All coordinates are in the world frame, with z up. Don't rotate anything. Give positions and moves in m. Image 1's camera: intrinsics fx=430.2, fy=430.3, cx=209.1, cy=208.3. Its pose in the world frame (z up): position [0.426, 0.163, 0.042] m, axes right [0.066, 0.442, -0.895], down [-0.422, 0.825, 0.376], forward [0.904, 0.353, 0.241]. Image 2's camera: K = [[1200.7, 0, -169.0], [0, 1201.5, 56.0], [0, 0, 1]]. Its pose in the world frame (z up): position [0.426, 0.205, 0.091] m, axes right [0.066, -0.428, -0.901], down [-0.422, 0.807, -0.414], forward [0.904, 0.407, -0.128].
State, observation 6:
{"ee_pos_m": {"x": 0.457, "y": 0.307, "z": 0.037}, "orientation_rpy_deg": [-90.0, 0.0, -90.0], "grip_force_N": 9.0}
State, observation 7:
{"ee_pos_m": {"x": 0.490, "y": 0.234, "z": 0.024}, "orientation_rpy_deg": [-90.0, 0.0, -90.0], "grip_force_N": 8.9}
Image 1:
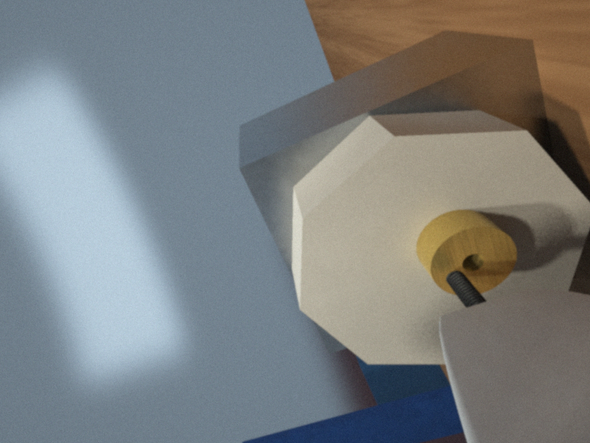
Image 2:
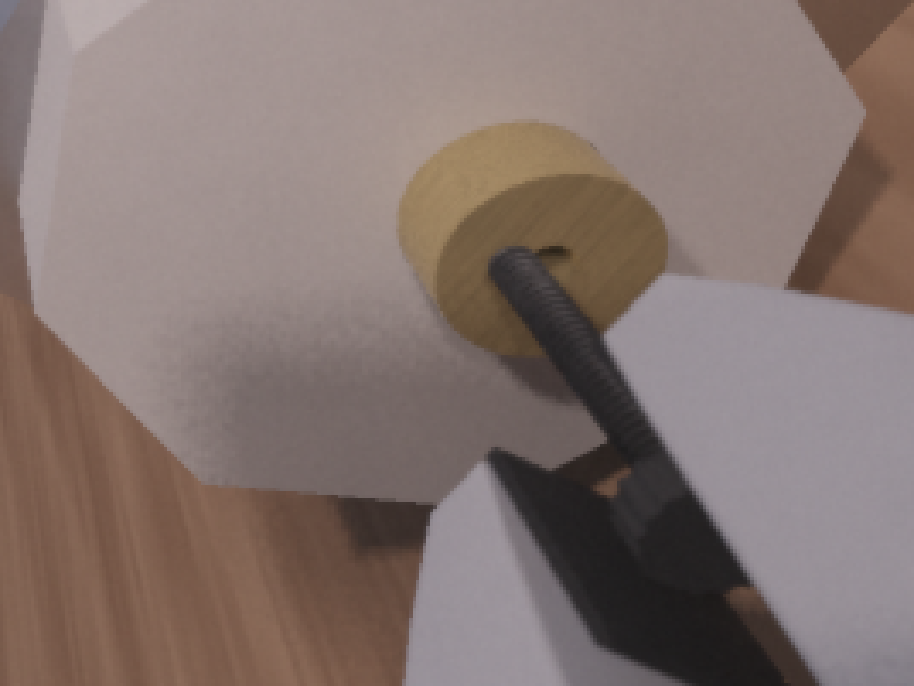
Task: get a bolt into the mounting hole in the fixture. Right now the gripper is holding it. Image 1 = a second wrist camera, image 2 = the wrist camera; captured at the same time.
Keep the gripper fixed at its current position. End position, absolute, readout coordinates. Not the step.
{"x": 0.490, "y": 0.234, "z": 0.024}
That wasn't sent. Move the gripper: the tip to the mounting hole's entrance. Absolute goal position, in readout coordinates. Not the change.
{"x": 0.493, "y": 0.234, "z": 0.019}
